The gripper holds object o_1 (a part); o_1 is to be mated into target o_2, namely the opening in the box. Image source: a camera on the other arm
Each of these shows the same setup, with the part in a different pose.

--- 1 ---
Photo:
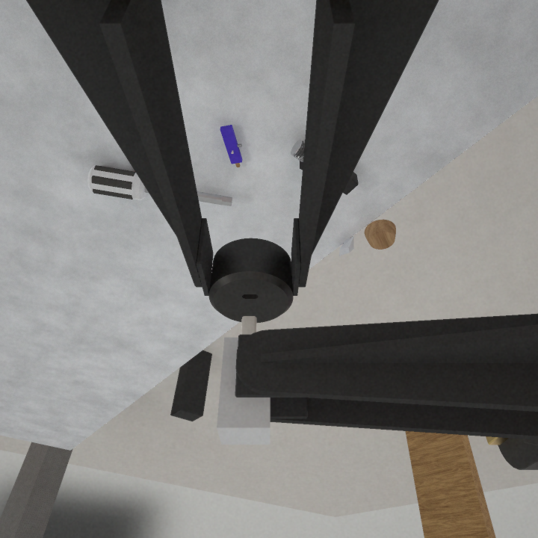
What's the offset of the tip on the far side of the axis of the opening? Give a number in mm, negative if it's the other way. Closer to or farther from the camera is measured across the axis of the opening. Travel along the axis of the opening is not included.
0.0
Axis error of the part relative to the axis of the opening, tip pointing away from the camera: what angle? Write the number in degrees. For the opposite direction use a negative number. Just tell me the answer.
0
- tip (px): [249, 317]

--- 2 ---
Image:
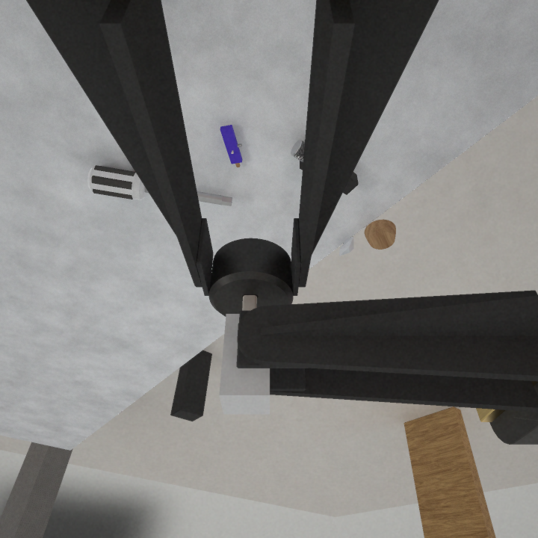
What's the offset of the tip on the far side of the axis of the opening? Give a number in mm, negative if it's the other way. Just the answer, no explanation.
-0.1
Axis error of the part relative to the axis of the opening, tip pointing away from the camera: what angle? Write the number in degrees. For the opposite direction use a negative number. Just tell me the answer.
0
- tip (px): [249, 296]

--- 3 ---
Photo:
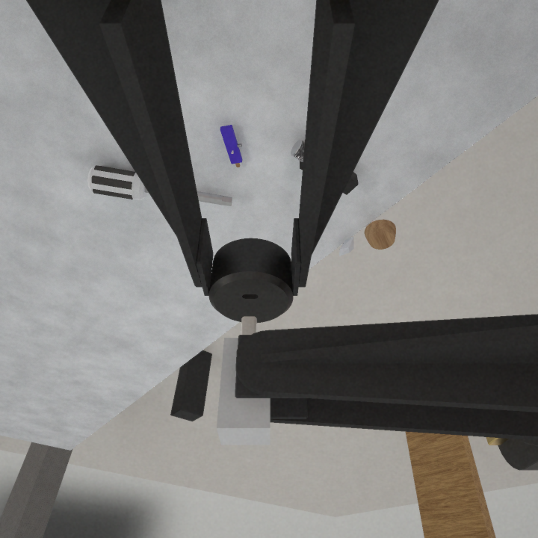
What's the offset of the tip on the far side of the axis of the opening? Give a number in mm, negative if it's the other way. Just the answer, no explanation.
0.0
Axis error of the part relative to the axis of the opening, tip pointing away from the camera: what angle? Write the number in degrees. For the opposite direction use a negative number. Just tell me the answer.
0
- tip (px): [249, 317]
